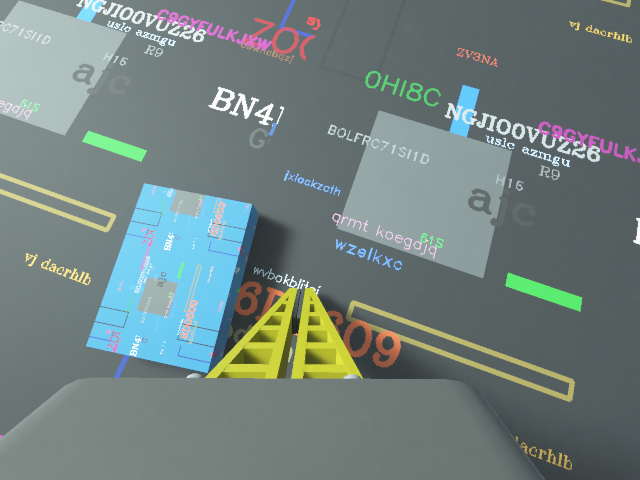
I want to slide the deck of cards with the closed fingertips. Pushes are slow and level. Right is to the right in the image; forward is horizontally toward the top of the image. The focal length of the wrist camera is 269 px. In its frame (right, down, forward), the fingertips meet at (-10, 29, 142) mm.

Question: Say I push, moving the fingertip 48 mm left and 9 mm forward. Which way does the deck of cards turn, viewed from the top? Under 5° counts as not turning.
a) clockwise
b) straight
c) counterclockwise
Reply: b

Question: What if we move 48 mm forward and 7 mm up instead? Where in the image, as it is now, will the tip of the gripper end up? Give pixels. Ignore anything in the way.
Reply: (301, 205)
